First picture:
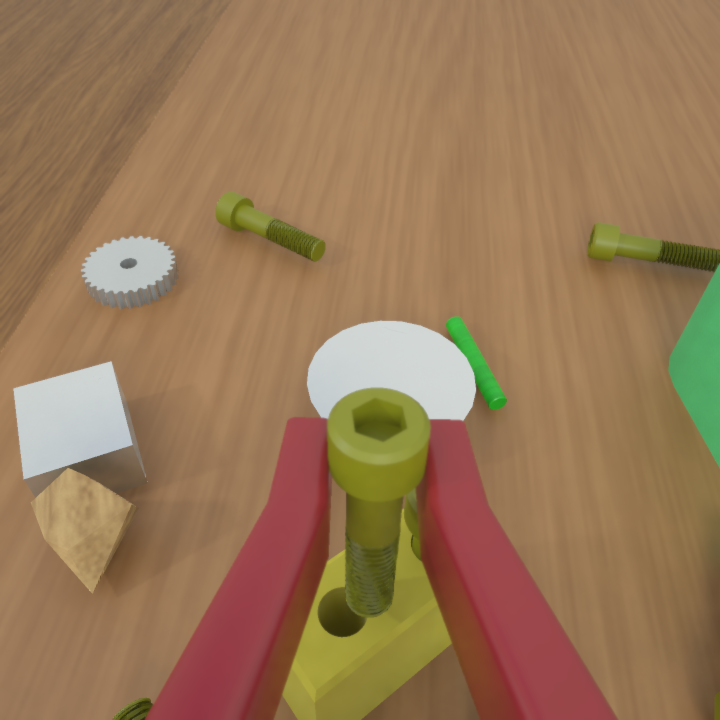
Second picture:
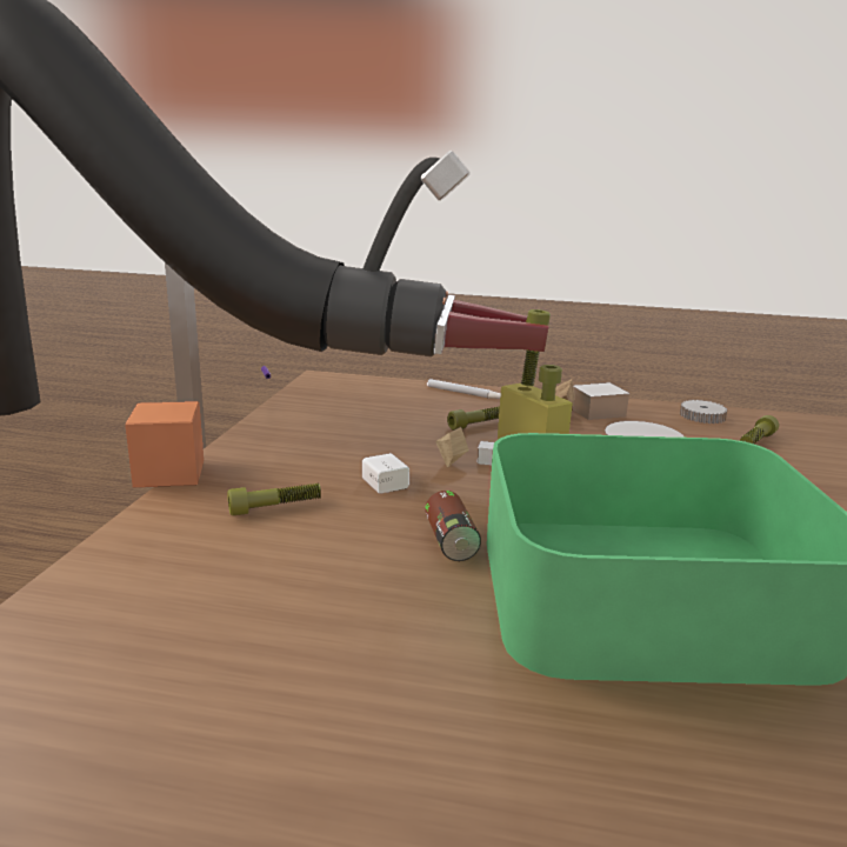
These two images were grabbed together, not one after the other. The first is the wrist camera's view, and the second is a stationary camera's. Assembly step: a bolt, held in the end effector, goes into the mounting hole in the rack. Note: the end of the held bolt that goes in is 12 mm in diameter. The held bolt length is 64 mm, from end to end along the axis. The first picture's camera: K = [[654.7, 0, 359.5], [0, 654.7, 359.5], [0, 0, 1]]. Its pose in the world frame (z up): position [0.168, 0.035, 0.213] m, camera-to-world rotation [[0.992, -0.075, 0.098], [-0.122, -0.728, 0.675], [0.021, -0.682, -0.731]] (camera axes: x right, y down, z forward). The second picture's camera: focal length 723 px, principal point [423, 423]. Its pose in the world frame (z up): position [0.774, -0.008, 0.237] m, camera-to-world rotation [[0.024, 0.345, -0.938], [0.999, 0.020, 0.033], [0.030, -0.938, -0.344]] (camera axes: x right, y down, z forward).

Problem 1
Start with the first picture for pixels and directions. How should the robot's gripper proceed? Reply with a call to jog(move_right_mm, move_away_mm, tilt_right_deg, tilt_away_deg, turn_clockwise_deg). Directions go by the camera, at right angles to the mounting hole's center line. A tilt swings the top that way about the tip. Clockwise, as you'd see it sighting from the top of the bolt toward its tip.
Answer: jog(-6.3, -1.7, 0, -5, 0)
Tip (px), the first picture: [368, 595]
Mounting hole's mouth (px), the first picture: [342, 611]
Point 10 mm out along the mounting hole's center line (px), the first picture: [342, 594]
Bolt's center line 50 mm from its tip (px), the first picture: [376, 467]
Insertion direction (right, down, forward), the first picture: [-0.02, 0.68, 0.73]
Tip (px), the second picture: [527, 384]
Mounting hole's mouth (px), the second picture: [524, 388]
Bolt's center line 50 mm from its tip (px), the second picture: [536, 327]
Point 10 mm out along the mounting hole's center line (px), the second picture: [525, 377]
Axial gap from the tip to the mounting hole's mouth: 6.1 mm
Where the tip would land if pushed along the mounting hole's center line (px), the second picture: [526, 391]
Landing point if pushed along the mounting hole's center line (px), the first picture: [368, 605]
